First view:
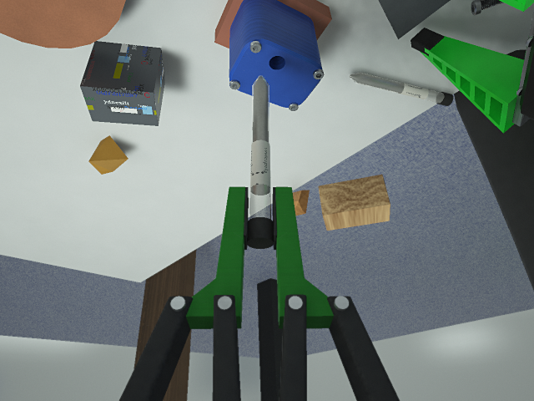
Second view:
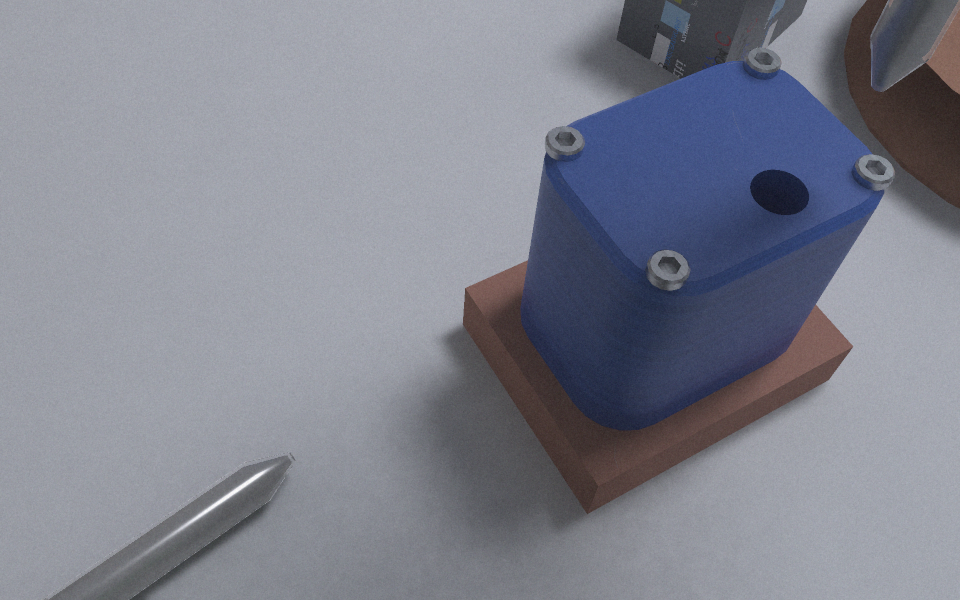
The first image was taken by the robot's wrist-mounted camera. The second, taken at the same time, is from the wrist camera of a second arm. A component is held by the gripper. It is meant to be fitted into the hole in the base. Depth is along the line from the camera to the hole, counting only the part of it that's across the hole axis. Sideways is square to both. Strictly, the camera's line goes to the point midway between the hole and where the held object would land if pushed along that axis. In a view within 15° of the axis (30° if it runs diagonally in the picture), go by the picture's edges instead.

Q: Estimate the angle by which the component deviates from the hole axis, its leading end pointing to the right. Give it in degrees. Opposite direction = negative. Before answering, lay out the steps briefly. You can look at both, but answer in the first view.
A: Leading end at x=260, y=76
50 mm back along its center line: x=260, y=146
If it were straight, that would be at x=264, y=146
The difference has a component of 4.1 px to the left
At about 2.09 px/mm, that's 4.1 / 2.09 = 2.0 mm
Its rear end leans asin(2.0 / 50) = 2° that way, so its leading end points to the right
So: 2

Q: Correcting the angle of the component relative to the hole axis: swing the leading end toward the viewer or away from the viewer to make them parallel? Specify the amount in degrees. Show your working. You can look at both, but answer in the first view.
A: If it were straight, the component would be seen about 39° from end-on
It's seen about 39° from end-on
Its rear end leans 39 - 39 = 0°
So: 0 degrees

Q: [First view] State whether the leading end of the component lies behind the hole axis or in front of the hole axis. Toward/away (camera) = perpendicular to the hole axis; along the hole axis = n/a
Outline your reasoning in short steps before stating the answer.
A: The first view: leading end at x=260, y=76, hole at x=277, y=63
The second view: leading end at x=878, y=86, hole at x=779, y=191
Let g be the gap along the axis, d the offset away from the first view's camera, and s the offset to the right in the first view
s ≈ -9.9 mm
In the first view it looks 6.0 mm out along the axis: 0.61 g + 0.79 d + 0.03 s = 6.0
In the second view it looks 6.4 mm across the axis (right is positive): -1.0 d + 0.01 s = 6.4
Solving: g = 18.7 mm, d = -6.5 mm
So: In front

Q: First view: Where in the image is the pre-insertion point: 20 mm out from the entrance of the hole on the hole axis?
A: x=279, y=86

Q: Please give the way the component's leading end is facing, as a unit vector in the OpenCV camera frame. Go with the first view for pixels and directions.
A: [-0.01, -0.85, 0.53]

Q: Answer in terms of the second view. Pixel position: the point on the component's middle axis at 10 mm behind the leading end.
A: x=907, y=34

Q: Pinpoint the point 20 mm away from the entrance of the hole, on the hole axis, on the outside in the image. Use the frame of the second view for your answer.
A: x=821, y=104

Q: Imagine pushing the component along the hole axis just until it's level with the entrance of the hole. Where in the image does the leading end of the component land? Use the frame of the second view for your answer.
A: x=834, y=168

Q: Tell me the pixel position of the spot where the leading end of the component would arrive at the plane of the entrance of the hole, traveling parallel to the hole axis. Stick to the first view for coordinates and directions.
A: x=259, y=55

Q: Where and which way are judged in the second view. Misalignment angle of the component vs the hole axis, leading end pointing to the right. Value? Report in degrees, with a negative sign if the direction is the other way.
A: 0
